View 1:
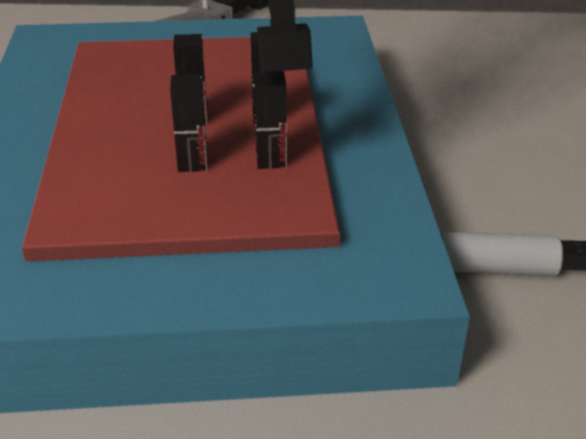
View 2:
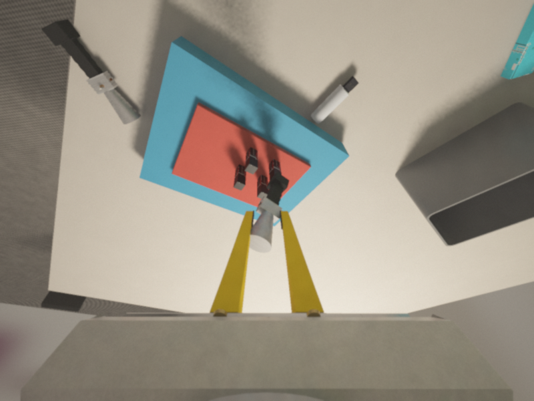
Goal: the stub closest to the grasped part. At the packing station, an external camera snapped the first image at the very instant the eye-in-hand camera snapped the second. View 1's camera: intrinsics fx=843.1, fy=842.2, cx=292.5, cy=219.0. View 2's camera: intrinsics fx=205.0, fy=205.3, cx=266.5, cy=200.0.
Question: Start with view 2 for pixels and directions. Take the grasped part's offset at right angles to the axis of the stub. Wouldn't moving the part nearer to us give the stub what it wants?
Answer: No

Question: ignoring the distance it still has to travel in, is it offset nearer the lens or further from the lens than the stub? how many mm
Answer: nearer the lens, 4 mm

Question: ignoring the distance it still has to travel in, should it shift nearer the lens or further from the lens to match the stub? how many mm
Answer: further from the lens, 4 mm

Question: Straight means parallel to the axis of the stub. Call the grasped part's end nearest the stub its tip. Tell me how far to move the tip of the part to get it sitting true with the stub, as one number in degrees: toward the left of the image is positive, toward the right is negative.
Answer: 14°

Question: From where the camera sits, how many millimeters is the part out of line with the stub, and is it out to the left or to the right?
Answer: 3 mm, to the right

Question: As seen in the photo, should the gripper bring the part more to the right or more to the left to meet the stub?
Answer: It should bring it more to the left.

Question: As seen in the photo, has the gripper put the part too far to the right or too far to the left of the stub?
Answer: It has put it too far to the right.

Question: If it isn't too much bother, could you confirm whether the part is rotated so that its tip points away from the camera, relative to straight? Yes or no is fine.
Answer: Yes

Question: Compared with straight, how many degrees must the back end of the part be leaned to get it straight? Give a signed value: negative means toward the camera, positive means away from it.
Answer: +8°

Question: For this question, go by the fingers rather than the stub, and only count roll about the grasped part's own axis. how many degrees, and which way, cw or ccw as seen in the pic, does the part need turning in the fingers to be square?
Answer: 33° ccw

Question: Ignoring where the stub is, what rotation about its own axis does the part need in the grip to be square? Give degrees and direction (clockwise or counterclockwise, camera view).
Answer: 33° counterclockwise
